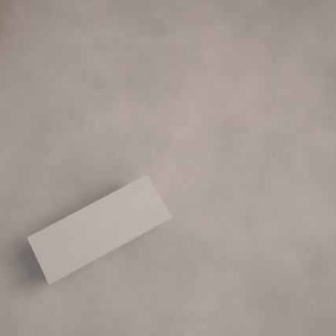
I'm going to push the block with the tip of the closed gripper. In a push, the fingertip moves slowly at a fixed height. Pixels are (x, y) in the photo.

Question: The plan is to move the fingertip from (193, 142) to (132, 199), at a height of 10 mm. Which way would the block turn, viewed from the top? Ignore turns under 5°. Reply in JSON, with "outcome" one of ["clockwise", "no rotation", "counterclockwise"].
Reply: {"outcome": "no rotation"}
